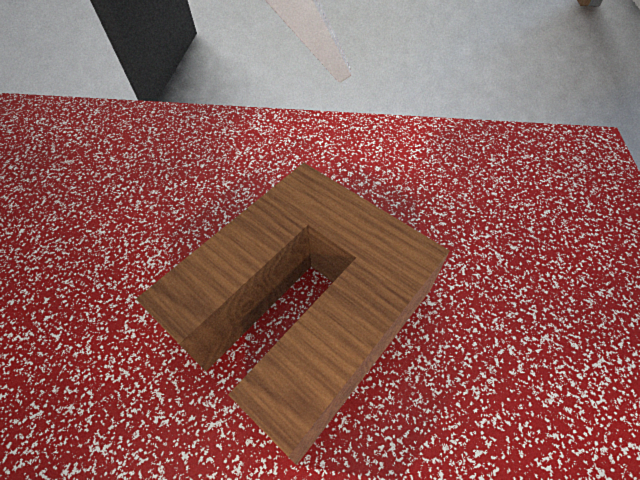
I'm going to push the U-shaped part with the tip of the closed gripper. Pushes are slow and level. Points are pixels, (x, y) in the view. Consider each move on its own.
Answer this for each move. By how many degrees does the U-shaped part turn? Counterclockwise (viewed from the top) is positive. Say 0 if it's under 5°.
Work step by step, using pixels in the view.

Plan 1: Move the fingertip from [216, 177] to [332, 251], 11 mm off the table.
Center of mass: [306, 287]
Looking along the push, its line passes 25 mm left of the center of mass.
Pushing on the left turns it clockwise.
Answer: -24

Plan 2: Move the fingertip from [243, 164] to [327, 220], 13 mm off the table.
Center of mass: [306, 287]
Looking along the push, its line passes 36 mm left of the center of mass.
Pushing on the left turns it clockwise.
Answer: -18

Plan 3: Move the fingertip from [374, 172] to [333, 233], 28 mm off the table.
Center of mass: [306, 287]
The line of the push goes through the center of mass.
That leaves almost no lever to turn it.
Answer: 0

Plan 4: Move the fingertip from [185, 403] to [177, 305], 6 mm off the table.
Center of mass: [306, 287]
Looking along the push, its line passes 58 mm left of the center of mass.
Pushing on the left turns it clockwise.
Answer: -15

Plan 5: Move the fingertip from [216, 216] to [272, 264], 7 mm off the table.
Center of mass: [306, 287]
Looking along the push, its line passes 2 mm left of the center of mass.
That leaves almost no lever to turn it.
Answer: 0

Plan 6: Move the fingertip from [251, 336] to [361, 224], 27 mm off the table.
Center of mass: [306, 287]
Looking along the push, its line passes 1 mm right of the center of mass.
That leaves almost no lever to turn it.
Answer: 0
